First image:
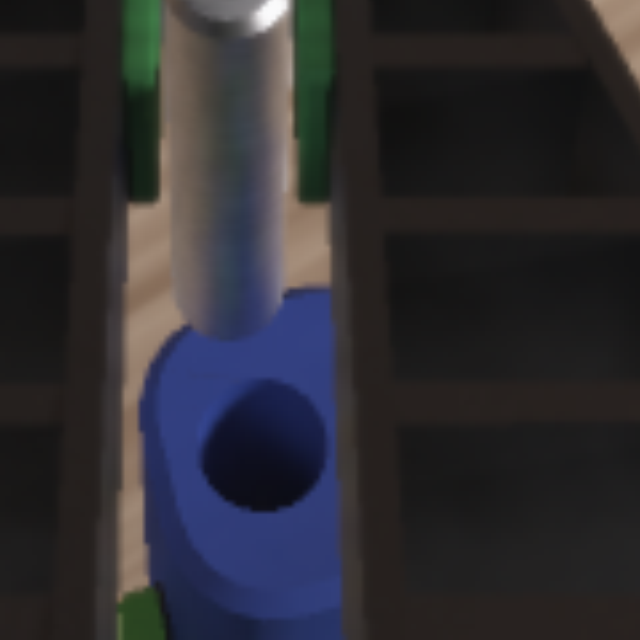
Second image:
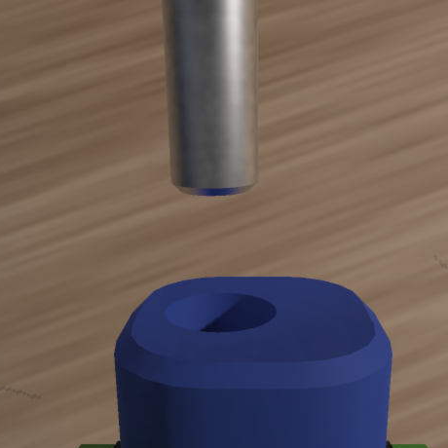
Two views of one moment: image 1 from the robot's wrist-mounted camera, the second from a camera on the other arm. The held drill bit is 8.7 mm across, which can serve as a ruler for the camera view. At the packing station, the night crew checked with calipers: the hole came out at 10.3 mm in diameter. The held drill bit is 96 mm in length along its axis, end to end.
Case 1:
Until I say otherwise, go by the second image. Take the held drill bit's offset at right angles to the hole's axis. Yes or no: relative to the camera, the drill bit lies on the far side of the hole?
Yes

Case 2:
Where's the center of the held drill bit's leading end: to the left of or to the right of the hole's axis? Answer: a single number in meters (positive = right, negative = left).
-0.0004
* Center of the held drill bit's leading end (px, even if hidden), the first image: [228, 290]
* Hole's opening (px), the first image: [262, 443]
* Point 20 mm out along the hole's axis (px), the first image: [264, 314]
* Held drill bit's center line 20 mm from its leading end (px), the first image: [227, 156]
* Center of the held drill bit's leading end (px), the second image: [215, 189]
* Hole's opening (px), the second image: [221, 310]
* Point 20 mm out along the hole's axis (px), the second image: [217, 84]
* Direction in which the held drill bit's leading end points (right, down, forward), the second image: [0.01, 0.95, 0.30]
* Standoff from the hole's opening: 0.0101 m
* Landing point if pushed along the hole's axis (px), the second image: [217, 285]
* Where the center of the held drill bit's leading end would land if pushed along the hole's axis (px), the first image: [228, 355]

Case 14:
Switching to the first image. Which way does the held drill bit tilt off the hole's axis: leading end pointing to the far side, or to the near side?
Far side
